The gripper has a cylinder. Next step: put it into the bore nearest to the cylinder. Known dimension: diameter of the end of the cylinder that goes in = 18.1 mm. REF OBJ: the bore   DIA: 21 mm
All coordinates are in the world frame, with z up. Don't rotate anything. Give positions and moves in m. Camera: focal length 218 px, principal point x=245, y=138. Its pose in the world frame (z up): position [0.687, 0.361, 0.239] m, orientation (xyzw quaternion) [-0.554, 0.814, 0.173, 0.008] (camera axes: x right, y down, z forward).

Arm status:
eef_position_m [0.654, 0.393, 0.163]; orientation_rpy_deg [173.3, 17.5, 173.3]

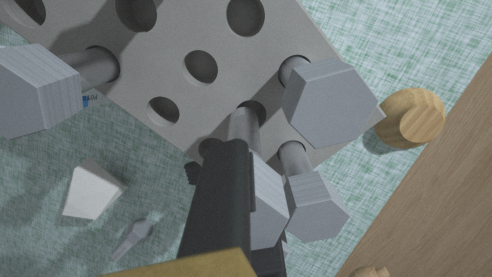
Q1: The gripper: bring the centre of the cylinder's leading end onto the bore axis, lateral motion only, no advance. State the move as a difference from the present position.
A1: [0.000, -0.005, -0.001]
